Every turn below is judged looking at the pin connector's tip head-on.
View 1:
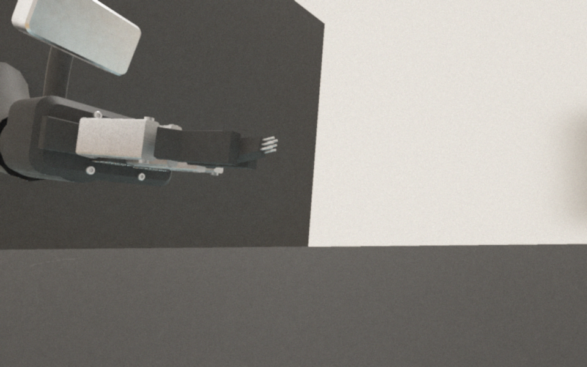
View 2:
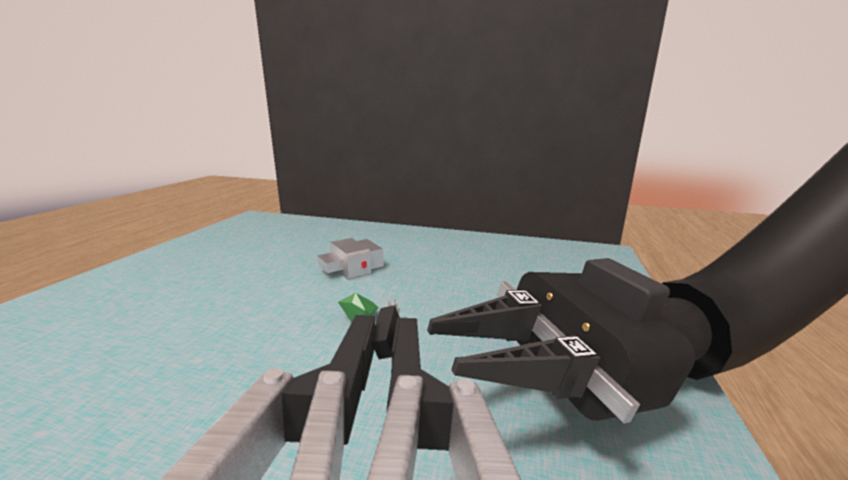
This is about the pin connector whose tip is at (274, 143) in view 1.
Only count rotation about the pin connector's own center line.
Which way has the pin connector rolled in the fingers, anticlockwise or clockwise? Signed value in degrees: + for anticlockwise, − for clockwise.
-21
